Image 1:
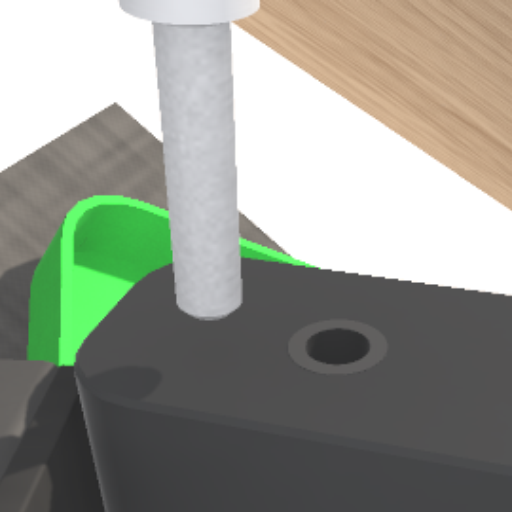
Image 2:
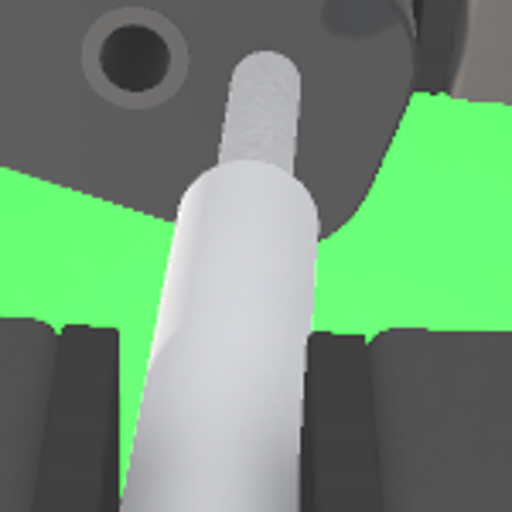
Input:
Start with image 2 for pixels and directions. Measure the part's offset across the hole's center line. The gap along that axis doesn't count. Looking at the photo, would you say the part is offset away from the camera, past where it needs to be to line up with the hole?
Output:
No
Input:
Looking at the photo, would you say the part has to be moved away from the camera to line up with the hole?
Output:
Yes
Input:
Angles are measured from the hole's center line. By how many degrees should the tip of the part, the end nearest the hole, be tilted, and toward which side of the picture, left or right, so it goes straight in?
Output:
2° to the left
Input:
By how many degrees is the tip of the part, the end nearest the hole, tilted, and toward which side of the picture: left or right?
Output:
2° to the right
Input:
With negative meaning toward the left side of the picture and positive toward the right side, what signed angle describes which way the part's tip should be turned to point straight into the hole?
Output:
-2°
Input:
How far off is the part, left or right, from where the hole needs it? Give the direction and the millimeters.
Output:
7.8 mm right
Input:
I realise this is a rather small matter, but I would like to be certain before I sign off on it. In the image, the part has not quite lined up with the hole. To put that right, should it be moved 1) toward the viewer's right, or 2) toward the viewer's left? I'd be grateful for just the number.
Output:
2
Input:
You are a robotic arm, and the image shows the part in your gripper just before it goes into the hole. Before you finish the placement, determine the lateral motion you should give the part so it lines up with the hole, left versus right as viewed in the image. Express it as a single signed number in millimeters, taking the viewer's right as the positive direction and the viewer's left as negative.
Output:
-7.8 mm
